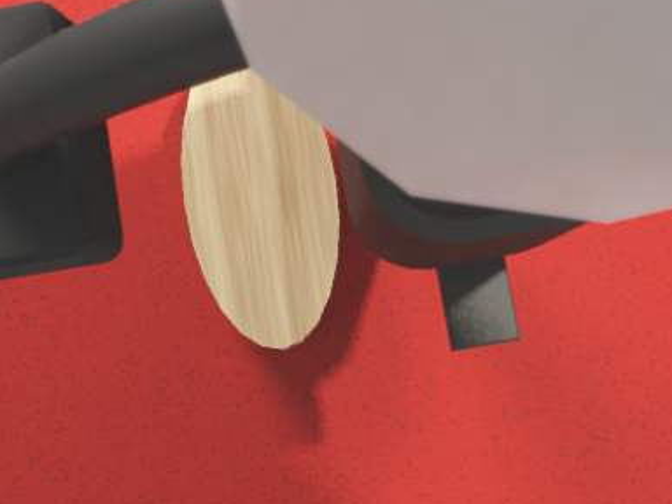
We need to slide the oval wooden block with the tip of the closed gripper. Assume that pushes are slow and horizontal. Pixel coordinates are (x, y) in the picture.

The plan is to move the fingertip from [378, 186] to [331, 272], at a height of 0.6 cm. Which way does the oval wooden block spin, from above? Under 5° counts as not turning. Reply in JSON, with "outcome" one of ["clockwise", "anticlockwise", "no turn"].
{"outcome": "clockwise"}
